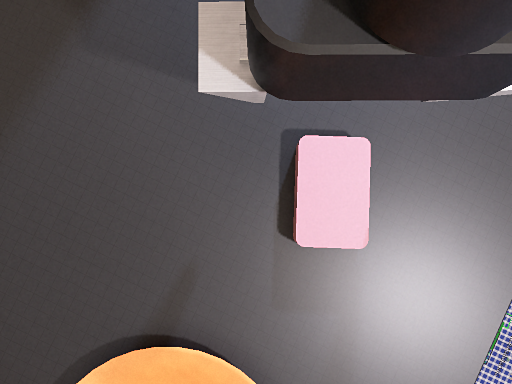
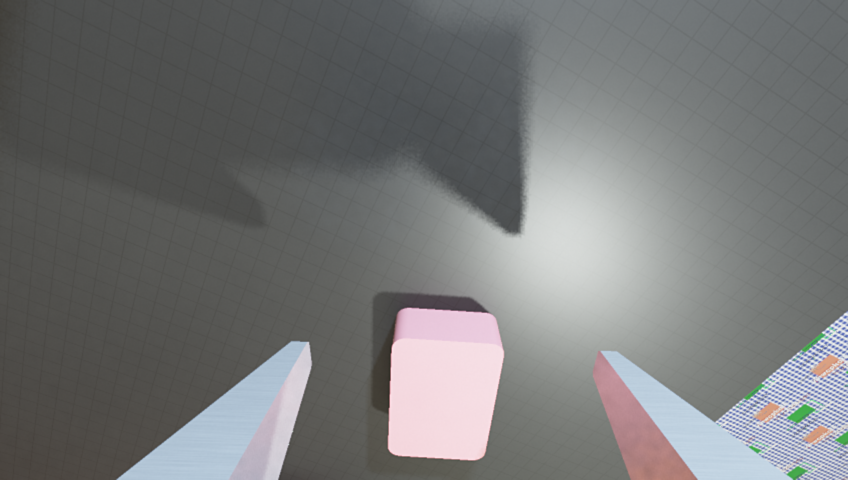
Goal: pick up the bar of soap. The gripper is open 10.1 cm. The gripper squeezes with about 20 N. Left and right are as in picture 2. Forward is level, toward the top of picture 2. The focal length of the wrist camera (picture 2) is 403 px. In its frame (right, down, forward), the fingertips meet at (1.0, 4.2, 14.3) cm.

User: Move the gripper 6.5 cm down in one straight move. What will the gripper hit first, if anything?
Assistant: The table

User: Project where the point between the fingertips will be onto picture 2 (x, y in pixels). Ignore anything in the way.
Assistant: (446, 266)

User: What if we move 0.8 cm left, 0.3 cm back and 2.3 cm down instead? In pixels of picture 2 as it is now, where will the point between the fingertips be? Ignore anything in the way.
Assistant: (430, 322)

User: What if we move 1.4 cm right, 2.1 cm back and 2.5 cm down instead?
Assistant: (481, 354)
